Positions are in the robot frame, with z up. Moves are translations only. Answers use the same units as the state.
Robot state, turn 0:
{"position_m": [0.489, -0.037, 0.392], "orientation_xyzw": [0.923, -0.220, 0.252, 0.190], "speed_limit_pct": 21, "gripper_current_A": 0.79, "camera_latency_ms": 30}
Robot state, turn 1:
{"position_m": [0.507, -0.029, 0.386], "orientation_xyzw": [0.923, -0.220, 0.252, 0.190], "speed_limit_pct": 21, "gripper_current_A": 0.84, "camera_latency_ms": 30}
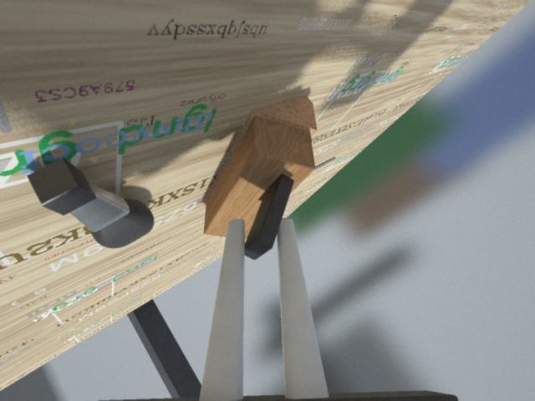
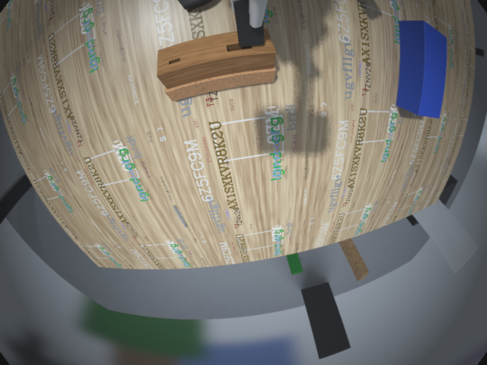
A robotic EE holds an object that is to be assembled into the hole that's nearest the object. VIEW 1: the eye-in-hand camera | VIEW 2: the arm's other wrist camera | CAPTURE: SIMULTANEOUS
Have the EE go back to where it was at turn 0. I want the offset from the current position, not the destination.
[-0.018, -0.008, 0.006]
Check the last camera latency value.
30 ms
